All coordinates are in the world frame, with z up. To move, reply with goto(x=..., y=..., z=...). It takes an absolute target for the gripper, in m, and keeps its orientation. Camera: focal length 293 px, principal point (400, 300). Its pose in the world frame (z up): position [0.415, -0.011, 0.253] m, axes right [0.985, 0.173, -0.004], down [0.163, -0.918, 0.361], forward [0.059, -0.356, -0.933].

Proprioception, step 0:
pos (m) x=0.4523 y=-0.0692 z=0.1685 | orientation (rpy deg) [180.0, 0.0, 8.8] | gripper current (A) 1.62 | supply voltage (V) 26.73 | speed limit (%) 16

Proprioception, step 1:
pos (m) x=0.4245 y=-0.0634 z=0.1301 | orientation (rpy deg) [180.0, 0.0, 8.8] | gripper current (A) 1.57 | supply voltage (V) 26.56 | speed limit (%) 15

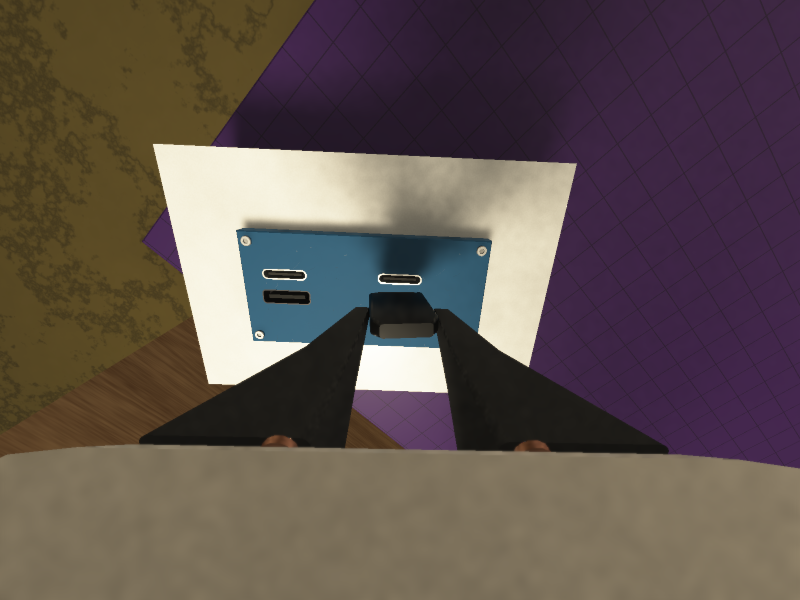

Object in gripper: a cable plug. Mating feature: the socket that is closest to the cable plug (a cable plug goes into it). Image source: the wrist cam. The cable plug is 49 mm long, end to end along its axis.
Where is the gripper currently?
x=0.4245 y=-0.0634 z=0.1301
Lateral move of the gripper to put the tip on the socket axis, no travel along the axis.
goto(x=0.4264, y=-0.0583, z=0.1301)
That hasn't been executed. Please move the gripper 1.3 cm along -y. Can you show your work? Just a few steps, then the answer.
Now at x=0.4245 y=-0.0634 z=0.1301
Move by x=0.0000 y=-0.0130 z=0.0000
x: 0.4245 + 0.0000 = 0.4245
y: -0.0634 - 0.0130 = -0.0764
z: 0.1301 + 0.0000 = 0.1301
So: goto(x=0.4245, y=-0.0764, z=0.1301)
